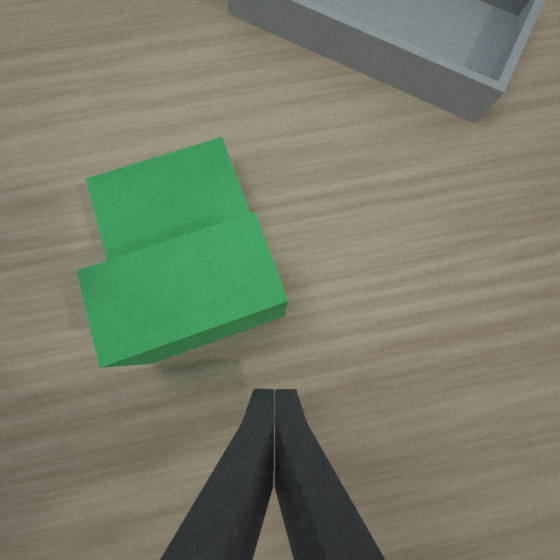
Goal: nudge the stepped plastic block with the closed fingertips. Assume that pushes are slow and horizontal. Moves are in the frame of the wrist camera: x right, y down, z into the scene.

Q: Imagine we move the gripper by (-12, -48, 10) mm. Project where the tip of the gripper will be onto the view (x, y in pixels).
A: (242, 273)

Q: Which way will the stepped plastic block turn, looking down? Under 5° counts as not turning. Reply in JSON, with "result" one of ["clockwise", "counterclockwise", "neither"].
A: {"result": "counterclockwise"}

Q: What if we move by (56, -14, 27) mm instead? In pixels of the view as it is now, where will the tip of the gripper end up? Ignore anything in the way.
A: (412, 356)

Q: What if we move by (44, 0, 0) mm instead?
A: (410, 419)

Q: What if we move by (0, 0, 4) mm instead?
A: (274, 414)

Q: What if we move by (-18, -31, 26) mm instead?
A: (230, 315)
